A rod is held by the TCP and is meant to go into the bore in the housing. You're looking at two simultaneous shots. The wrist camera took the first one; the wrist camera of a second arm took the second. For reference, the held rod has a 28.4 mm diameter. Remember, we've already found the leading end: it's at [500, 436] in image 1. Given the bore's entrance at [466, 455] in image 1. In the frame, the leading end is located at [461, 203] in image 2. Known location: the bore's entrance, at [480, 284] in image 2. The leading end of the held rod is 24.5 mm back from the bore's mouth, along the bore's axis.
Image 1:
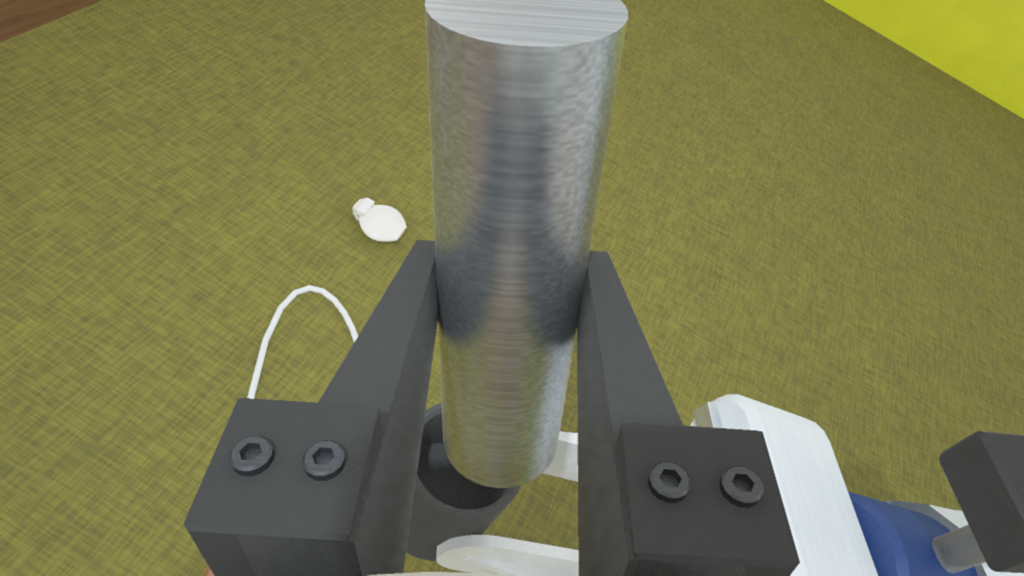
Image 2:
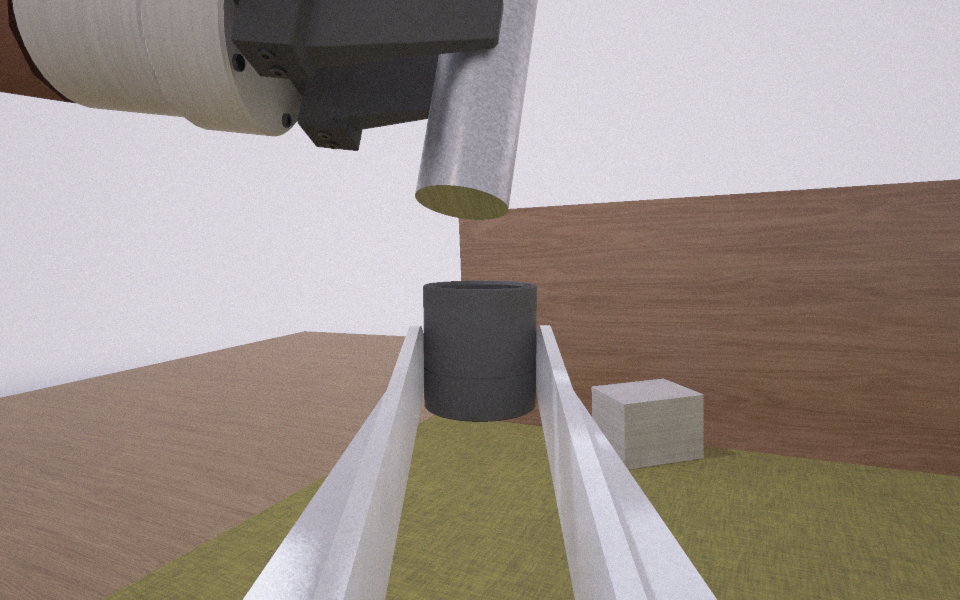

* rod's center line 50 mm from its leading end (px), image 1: [509, 288]
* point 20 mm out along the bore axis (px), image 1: [488, 423]
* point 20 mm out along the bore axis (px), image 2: [480, 219]
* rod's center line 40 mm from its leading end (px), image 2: [480, 82]
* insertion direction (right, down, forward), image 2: [0.00, 0.99, 0.11]
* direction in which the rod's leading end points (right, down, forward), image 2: [-0.14, 0.97, -0.17]
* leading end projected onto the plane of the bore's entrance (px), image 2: [462, 285]
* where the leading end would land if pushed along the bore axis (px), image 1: [472, 475]
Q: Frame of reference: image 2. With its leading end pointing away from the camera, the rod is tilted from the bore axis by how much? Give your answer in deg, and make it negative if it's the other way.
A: -16
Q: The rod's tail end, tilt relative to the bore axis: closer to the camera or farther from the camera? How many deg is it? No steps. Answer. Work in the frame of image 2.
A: farther, 16 degrees
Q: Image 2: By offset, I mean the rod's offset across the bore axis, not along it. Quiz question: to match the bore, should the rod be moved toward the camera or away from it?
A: Away from it
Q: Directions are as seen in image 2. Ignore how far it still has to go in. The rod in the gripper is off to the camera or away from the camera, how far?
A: To the camera, 1.7 mm.
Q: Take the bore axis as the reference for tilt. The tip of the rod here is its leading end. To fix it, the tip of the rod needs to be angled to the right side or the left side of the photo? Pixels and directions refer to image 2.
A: It needs to be angled to the right side.
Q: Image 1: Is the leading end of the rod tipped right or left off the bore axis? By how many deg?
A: right, 16 degrees
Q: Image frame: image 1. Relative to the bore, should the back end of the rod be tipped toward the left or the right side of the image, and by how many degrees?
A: Toward the right side, 16 degrees
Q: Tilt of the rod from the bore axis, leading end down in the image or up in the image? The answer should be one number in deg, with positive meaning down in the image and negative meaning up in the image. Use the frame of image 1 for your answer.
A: 8
